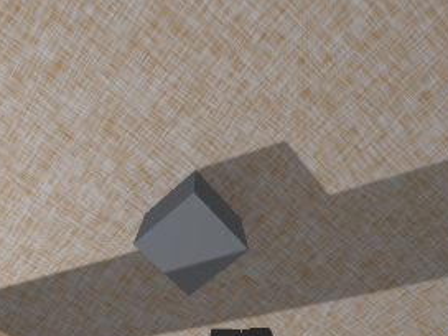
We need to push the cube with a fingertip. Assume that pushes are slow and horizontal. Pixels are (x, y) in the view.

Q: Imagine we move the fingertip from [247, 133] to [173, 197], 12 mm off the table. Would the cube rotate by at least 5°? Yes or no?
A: Yes
